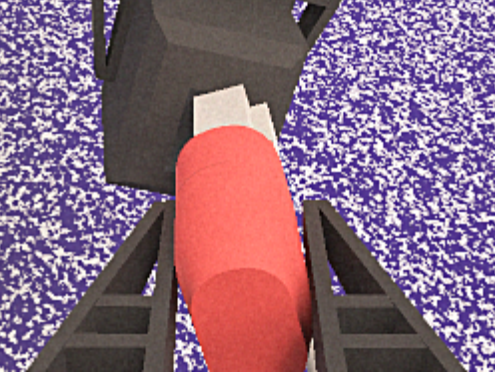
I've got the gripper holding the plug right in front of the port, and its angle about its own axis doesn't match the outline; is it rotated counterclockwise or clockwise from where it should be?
It's rotated 32° counterclockwise from where it should be.
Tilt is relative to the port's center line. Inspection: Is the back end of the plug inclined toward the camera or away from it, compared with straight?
The back end is inclined 3° toward the camera.
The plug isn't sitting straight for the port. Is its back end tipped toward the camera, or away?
Toward
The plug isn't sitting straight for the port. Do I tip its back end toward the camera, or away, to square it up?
Away
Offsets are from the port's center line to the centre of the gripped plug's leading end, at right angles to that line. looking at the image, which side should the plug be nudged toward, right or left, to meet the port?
left
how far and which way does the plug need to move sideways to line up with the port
3.4 mm left
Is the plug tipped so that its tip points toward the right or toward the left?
Its tip points toward the right.
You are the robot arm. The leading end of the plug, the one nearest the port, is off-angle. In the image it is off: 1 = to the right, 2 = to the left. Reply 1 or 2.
1
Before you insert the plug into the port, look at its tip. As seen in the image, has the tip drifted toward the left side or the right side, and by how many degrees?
The right side, 5 degrees
